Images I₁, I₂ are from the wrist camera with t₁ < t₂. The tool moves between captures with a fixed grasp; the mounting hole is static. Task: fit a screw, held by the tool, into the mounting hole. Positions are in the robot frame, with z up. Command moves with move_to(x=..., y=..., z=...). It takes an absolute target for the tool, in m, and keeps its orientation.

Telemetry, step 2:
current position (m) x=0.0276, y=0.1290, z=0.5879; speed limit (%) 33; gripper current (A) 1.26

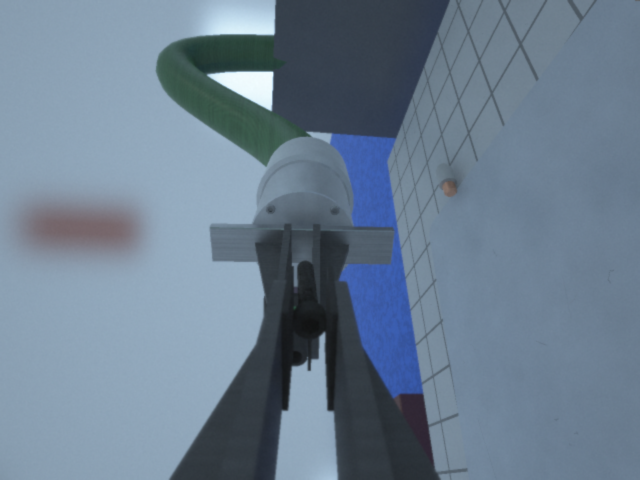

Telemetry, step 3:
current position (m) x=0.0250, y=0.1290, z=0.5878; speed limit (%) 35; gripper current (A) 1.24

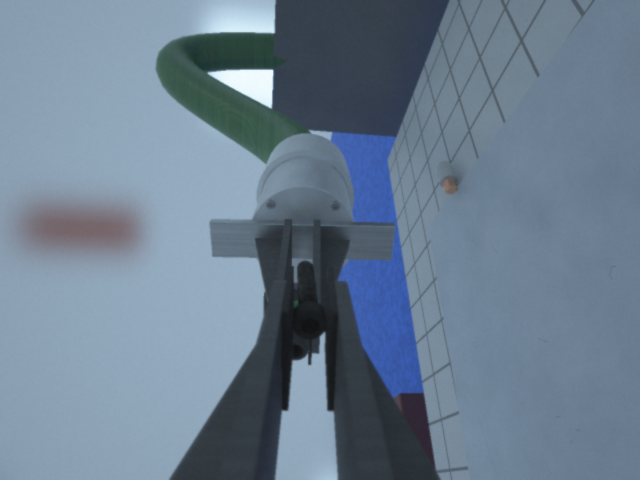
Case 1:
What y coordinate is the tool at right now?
0.1290 m
